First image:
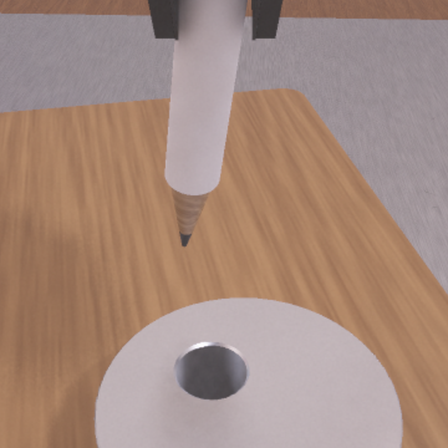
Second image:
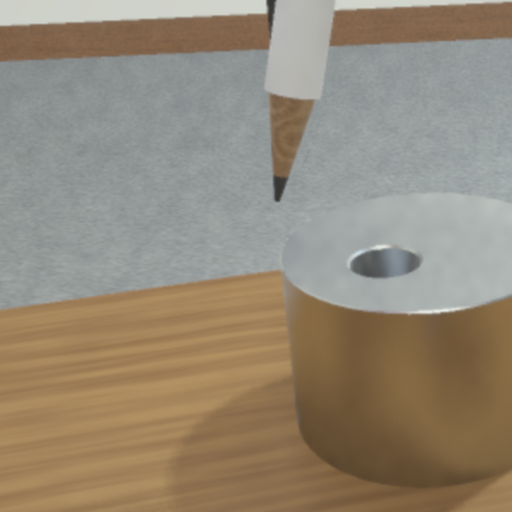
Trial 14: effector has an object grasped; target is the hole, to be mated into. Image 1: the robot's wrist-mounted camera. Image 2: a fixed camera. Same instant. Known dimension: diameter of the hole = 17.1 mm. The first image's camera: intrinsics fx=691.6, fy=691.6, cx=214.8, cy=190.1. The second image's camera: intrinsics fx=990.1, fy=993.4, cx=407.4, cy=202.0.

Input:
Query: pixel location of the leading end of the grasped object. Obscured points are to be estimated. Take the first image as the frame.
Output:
(184, 245)

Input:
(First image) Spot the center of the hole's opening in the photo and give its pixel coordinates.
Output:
(211, 369)

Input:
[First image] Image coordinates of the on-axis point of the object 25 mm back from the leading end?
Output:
(192, 175)

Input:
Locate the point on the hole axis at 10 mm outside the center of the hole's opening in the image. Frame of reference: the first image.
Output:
(211, 339)

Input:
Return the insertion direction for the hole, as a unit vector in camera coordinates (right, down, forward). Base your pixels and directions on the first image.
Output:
[0.00, 0.84, 0.55]

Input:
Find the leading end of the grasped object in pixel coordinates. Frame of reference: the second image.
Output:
(277, 201)

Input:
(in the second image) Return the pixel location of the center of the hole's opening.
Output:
(385, 261)

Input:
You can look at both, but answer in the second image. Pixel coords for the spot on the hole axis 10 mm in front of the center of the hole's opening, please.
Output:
(382, 222)

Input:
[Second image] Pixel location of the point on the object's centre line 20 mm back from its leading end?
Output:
(289, 114)

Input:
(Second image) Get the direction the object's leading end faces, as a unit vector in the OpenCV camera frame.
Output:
[-0.17, 0.95, 0.27]

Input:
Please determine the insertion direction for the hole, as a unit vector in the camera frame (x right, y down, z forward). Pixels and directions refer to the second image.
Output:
[0.05, 0.93, 0.38]

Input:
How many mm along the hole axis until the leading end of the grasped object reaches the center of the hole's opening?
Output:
20 mm

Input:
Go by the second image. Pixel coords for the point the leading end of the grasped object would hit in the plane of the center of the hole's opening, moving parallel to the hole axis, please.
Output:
(285, 279)

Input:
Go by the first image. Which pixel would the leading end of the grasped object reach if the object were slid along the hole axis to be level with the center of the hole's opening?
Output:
(186, 303)

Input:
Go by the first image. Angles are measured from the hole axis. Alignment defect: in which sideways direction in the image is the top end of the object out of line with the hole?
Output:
Right

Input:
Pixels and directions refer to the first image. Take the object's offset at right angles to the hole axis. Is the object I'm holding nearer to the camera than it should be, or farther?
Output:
It's farther than it should be.

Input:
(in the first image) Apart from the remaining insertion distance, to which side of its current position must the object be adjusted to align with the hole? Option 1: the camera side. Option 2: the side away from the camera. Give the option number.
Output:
1

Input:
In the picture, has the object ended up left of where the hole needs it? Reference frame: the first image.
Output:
Yes

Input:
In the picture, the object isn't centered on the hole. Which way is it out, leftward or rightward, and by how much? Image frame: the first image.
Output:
Leftward, 6 mm

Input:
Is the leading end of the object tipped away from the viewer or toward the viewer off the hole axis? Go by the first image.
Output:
away

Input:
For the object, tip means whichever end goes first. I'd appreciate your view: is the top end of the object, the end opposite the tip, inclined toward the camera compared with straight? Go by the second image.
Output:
No

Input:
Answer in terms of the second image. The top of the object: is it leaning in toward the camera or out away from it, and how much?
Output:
Out away from the camera, 5.2 degrees

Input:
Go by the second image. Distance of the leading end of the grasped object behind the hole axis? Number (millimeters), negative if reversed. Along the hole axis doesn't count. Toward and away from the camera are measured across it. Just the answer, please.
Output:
-5

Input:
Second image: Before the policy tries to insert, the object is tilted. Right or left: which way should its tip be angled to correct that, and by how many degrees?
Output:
Right, 13.3 degrees

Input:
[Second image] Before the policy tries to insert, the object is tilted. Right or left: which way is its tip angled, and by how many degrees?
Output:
Left, 13.3 degrees
